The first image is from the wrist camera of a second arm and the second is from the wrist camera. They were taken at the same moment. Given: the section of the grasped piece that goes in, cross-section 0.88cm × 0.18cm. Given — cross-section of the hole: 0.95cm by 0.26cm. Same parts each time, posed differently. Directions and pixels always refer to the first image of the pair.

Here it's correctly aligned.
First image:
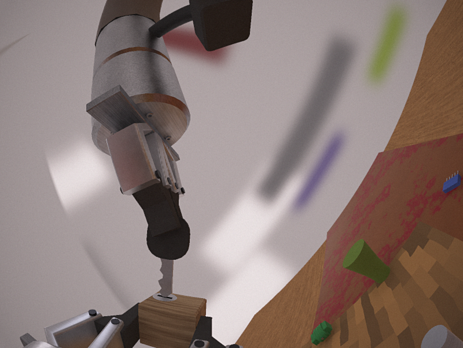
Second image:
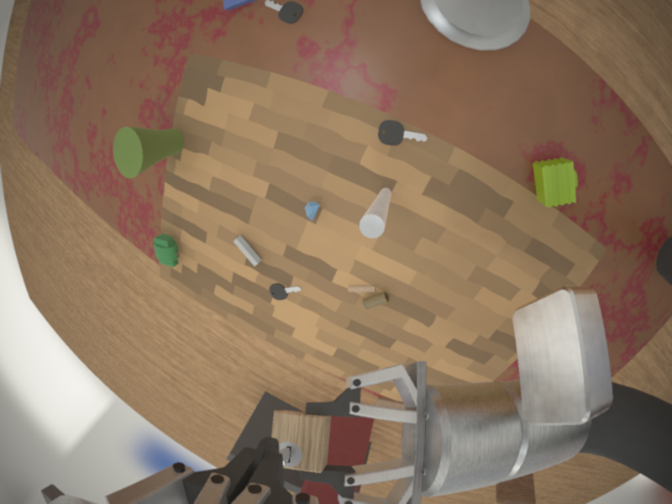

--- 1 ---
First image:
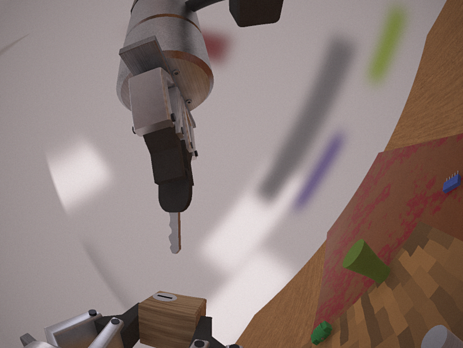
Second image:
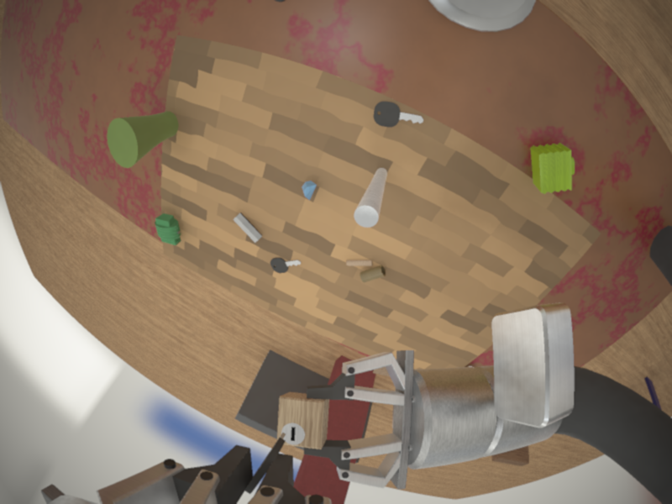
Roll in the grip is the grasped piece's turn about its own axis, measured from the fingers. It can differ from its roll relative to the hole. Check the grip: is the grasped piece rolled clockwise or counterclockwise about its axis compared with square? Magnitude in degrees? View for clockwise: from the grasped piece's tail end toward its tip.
Clockwise, 27.7°
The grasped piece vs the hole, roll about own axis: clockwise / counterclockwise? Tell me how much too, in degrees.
Clockwise, 27.5°
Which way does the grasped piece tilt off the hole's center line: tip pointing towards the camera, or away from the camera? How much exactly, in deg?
Away, 3.6°
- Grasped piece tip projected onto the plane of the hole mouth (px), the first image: (172, 298)
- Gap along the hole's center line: 28 mm
